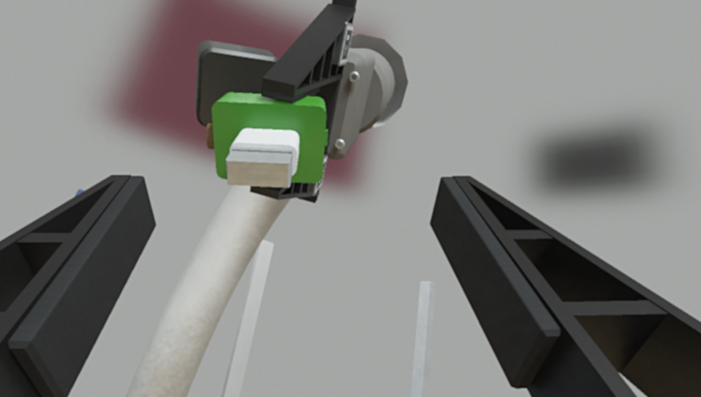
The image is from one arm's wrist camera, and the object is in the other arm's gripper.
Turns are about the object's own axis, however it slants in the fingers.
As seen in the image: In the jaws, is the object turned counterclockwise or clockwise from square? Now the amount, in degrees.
Counterclockwise, 7.4 degrees

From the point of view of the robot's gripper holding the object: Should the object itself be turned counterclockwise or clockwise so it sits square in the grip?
Counterclockwise
